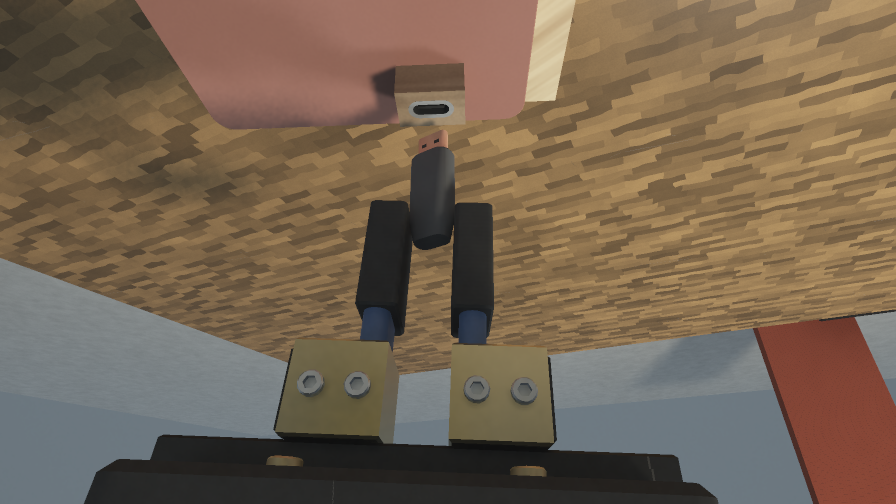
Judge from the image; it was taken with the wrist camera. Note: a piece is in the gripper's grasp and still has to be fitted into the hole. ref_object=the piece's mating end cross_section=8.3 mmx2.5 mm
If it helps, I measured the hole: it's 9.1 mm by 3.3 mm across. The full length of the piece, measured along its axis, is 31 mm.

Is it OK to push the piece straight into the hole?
No. Turn the piece 28° clockwise, as seen from its back end. Move the piece 1 mm left and 5 mm towards the camera. Then guide it straight in.
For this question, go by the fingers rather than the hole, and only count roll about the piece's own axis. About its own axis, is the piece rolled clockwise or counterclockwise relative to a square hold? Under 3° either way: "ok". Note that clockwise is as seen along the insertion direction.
Counterclockwise
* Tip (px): (433, 136)
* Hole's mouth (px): (431, 109)
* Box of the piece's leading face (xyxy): [418, 128, 447, 143]
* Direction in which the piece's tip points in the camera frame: [-0.01, -0.88, 0.48]
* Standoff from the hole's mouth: 4 mm
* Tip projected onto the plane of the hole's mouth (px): (433, 123)
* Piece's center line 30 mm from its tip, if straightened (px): (432, 237)
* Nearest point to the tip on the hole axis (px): (431, 122)
